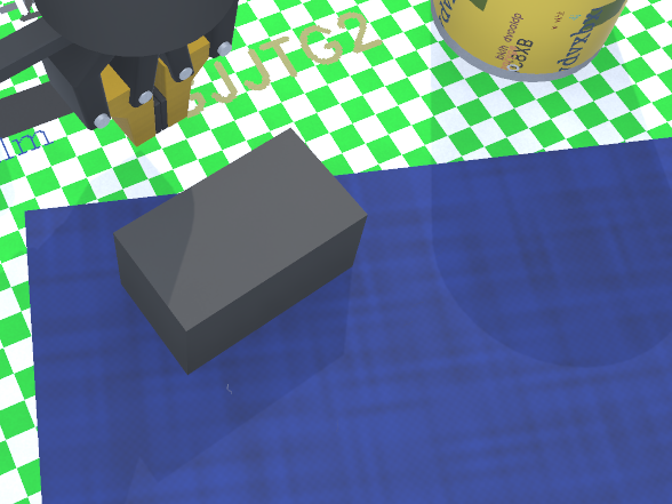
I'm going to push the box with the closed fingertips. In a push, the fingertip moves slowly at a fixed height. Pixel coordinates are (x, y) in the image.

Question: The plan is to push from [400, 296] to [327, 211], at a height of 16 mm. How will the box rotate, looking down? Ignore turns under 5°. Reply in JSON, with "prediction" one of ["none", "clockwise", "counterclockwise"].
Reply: {"prediction": "counterclockwise"}
